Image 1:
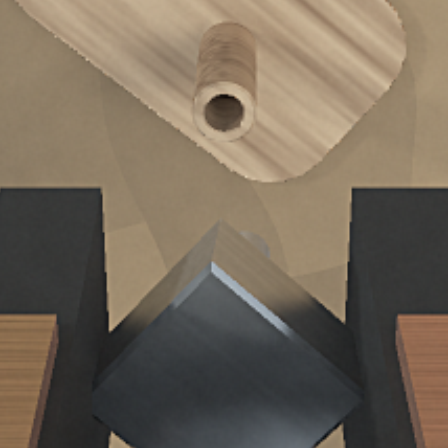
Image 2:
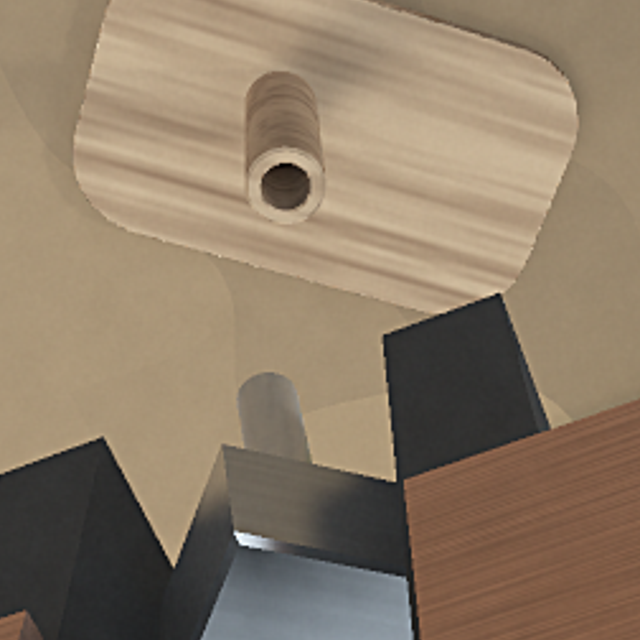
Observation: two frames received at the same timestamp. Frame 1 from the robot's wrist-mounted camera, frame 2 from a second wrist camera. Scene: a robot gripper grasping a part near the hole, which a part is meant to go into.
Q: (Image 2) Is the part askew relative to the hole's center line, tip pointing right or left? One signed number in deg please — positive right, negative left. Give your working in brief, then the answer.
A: Tip at [266, 395]
20 mm back along its center line: [295, 548]
If it were straight, that would be at [270, 532]
The difference has a component of 24.2 px right
At about 13.93 px/mm, that's 24.2 / 13.93 = 1.7 mm
Its tail end leans asin(1.7 / 20) = 5° that way, so its tip points left
=> -5
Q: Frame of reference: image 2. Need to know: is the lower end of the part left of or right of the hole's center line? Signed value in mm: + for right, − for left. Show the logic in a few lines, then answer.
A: Tip at [266, 395], hole at [285, 187]
Gap along the axis ≈ 40.7 mm
Pushed straight in, it lands at [261, 205]
Its miss has a component of 24.8 px left
Scale that way ≈ 9.54 px/mm
Offset = 24.8 / 9.54 = 2.6 mm
=> -2.6
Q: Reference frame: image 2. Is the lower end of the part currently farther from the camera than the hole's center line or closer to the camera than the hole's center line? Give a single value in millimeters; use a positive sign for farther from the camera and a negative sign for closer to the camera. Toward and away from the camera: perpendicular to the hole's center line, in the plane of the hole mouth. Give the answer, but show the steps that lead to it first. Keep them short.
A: Image 2: tip at [266, 395], hole at [285, 187]
Image 1: tip at [245, 252], hole at [224, 113]
Let g be the gap along the axis, d the offset away from image 2's camera, and s the offset to the right in image 2
s ≈ -2.6 mm
In image 2 it looks 16.8 mm out along the axis: 0.37 g + 0.93 d + 0.02 s = 16.8
In image 1 it looks 14.0 mm out along the axis: 0.37 g - 0.89 d - 0.27 s = 14.0
Solving: g = 40.6 mm, d = 2.0 mm
=> 2.0
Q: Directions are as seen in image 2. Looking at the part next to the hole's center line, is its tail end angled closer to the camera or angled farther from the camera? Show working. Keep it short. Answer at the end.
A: Tip at [266, 395]
20 mm back along its center line: [295, 548]
If it were straight, that would be at [270, 532]
The difference has a component of 17.2 px farther from the camera
At about 11.54 px/mm, that's 17.2 / 11.54 = 1.5 mm
Its tail end leans asin(1.5 / 20) = 4° that way, so its tip points closer to the camera
=> farther
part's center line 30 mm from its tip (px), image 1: [222, 392]
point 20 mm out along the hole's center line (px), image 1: [220, 176]
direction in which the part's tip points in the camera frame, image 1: [0.08, -0.36, 0.93]
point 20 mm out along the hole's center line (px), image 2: [290, 268]
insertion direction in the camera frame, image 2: [-0.03, -0.51, 0.86]
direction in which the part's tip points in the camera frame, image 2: [-0.12, -0.57, 0.82]
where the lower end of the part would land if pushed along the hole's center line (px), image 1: [247, 107]
